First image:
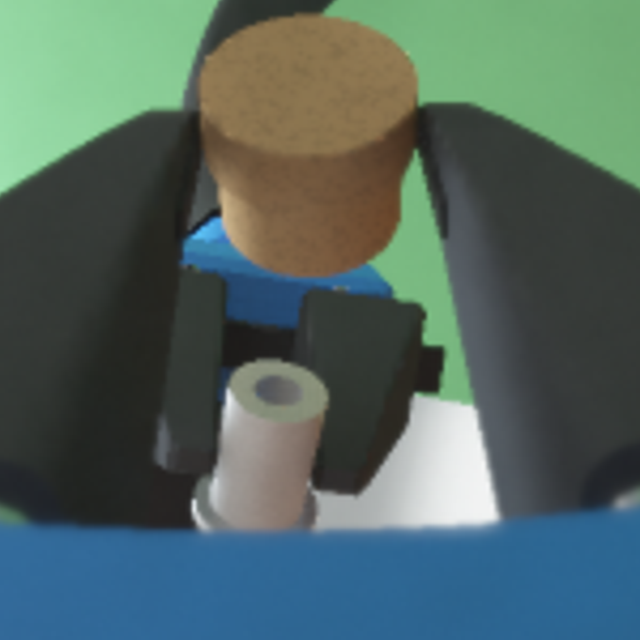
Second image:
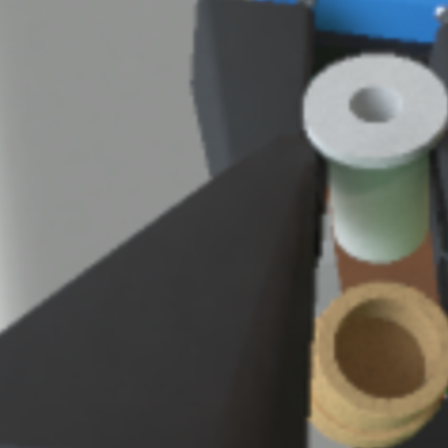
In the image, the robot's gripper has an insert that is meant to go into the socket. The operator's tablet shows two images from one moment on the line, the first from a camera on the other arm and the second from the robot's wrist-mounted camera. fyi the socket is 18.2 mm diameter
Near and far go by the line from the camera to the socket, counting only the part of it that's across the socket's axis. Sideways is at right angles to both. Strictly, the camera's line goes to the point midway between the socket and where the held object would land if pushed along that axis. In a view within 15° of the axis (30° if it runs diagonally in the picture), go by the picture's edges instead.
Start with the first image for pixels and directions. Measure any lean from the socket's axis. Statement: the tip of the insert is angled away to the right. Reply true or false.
true
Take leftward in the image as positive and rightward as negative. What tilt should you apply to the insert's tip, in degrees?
11°
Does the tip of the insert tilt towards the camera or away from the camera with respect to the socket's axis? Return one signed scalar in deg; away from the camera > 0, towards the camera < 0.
16
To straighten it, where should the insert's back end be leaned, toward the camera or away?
It should be leaned away from the camera.
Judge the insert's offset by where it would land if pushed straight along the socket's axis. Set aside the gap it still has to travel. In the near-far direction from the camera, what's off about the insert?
It's too near the camera.
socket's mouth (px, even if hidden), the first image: (311, 212)
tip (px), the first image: (278, 390)
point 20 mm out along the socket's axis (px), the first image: (314, 302)
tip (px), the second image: (380, 224)
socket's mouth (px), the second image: (386, 347)
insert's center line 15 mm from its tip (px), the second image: (378, 157)
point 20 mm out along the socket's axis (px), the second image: (408, 314)
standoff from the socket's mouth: 25.8 mm
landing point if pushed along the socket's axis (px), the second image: (357, 278)
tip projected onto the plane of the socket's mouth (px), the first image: (270, 280)
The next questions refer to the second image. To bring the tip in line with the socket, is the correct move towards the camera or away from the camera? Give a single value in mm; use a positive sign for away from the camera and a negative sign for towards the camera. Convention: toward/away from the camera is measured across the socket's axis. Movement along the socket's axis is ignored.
-8.9
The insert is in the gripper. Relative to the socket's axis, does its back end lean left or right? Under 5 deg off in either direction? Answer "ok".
left
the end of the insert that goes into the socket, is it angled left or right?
right
